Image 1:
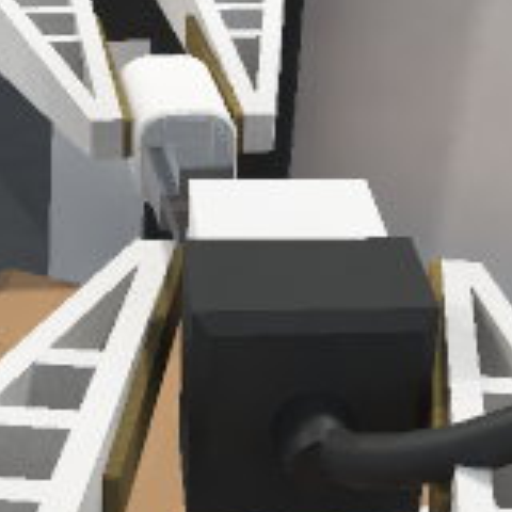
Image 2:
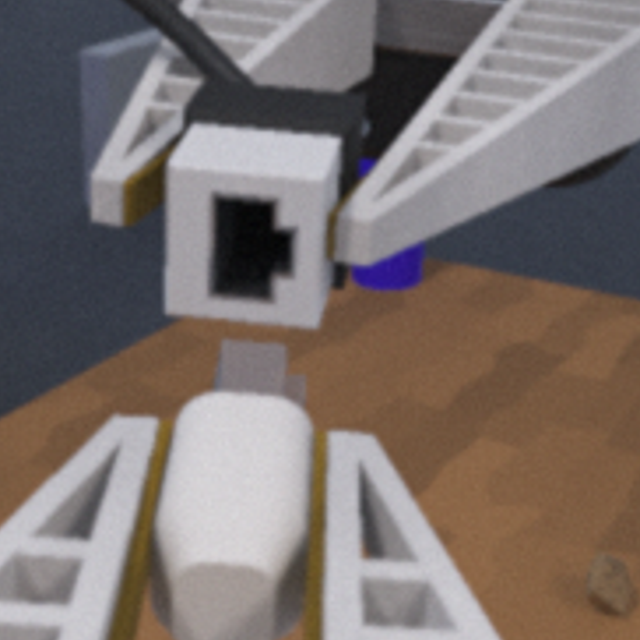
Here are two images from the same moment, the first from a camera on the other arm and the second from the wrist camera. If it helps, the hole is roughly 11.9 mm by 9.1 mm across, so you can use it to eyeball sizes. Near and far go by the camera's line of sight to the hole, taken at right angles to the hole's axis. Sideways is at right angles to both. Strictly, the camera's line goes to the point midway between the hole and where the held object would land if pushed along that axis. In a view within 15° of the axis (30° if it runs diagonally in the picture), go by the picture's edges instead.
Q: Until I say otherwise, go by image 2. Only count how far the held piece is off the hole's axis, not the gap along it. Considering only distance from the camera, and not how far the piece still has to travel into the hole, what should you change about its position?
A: Move it closer to the camera

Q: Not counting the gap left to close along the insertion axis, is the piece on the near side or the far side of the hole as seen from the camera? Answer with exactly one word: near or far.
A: far

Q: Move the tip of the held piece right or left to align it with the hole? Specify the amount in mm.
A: left, 7 mm

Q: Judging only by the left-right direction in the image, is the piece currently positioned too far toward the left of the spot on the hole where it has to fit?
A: No

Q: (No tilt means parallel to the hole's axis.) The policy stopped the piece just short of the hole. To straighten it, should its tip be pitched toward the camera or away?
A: Its tip should be pitched toward the camera.

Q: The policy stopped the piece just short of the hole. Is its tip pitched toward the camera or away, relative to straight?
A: Its tip is pitched away from the camera.
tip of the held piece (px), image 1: (206, 210)
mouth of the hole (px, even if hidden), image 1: (274, 259)
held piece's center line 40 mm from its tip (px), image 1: (160, 92)
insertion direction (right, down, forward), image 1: [0.20, 0.42, -0.88]
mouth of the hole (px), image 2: (243, 248)
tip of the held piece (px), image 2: (252, 393)
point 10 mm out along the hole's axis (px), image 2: (229, 279)
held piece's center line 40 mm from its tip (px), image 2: (225, 597)
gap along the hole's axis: 26 mm
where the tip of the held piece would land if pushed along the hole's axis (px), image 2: (285, 301)
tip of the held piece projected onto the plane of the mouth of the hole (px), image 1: (222, 310)
